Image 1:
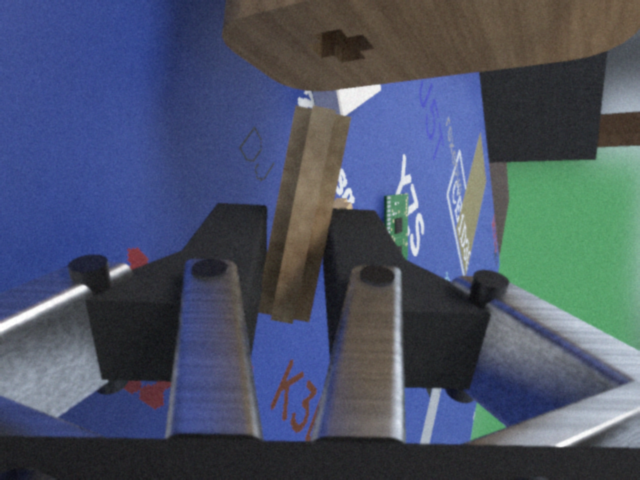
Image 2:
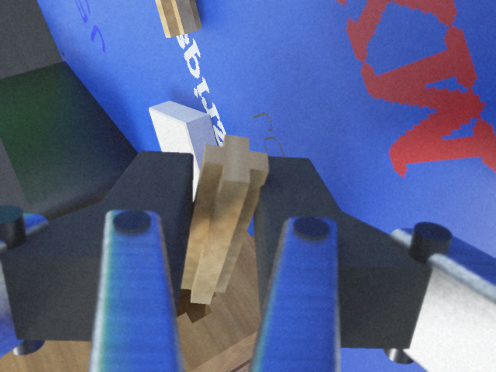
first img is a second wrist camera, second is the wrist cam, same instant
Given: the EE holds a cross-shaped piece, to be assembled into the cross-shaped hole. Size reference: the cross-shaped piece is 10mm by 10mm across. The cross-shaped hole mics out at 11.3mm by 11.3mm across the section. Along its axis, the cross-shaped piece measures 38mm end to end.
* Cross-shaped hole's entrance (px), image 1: [340, 46]
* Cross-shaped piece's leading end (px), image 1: [323, 113]
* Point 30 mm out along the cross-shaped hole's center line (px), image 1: [325, 207]
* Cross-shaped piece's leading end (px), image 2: [201, 282]
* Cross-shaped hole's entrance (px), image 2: [190, 297]
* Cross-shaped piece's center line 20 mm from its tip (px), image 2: [217, 225]
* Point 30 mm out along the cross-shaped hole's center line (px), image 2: [193, 238]
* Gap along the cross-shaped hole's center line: 13 mm
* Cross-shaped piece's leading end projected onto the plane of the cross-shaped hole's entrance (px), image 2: [199, 304]
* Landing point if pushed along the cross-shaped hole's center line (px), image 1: [329, 41]
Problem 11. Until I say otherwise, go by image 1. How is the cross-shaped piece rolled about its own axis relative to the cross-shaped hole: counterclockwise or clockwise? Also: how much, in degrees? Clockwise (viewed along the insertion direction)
33° clockwise
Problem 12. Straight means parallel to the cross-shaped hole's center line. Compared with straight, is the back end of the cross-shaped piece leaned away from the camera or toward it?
Away from the camera
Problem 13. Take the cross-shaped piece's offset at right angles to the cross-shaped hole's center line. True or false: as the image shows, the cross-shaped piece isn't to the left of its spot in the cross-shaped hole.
False
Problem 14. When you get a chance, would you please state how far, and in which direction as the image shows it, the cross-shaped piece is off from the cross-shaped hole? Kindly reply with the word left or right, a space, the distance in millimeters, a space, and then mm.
left 2 mm
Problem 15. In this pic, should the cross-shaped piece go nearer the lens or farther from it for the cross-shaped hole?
Farther
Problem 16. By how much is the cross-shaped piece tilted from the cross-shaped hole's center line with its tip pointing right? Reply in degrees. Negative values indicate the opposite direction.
+6
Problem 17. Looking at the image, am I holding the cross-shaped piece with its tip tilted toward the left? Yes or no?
No
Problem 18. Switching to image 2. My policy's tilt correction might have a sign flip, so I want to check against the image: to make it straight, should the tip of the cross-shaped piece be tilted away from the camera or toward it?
The tip should be tilted away from the camera.
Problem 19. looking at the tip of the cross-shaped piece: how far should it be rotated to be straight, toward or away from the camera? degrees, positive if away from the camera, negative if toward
+8°
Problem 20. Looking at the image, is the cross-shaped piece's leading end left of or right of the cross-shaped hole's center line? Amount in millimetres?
2 mm right
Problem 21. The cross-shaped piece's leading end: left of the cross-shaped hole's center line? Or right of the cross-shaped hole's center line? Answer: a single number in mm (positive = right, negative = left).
+2
